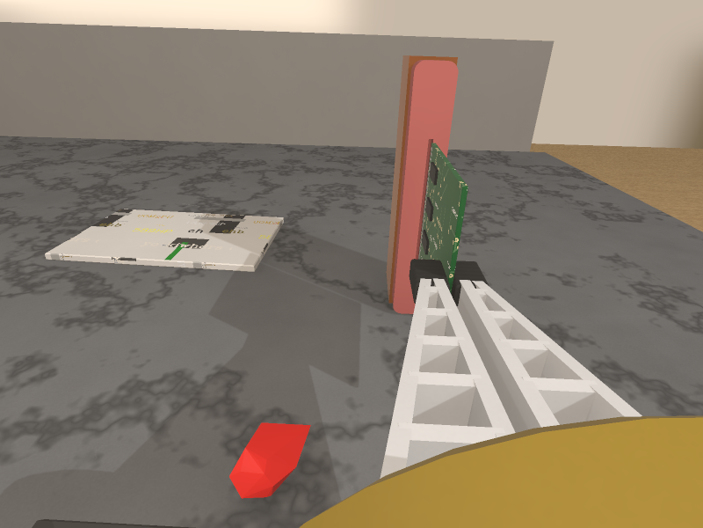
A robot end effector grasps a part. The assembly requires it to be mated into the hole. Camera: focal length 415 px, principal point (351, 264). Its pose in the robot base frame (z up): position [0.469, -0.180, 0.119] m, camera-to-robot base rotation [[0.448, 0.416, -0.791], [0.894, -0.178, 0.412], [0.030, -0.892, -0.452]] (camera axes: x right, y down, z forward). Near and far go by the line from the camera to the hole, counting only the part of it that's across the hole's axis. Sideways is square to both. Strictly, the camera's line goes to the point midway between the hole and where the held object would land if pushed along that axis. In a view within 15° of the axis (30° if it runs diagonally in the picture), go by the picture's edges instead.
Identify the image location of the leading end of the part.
(424, 218)
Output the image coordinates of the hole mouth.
(422, 212)
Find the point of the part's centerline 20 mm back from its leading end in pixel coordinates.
(431, 236)
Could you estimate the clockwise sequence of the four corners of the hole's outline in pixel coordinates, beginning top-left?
(428, 140), (433, 140), (417, 273), (413, 273)
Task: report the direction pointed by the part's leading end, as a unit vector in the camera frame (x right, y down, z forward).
[0.04, -0.45, 0.89]
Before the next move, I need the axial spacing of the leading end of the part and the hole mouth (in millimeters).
7.6 mm
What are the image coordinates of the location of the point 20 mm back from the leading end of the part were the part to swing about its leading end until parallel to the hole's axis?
(431, 236)
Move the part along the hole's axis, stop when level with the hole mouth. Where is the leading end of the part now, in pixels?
(422, 212)
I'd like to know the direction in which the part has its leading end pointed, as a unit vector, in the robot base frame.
[-0.88, 0.48, 0.00]
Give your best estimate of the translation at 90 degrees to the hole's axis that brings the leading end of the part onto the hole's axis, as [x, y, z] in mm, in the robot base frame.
[0.0, 0.0, 0.0]
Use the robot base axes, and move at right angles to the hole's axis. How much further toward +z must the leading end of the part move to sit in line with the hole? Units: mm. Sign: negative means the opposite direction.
0.0
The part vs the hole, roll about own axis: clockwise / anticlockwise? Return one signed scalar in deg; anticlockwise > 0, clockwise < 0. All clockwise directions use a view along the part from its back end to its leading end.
0
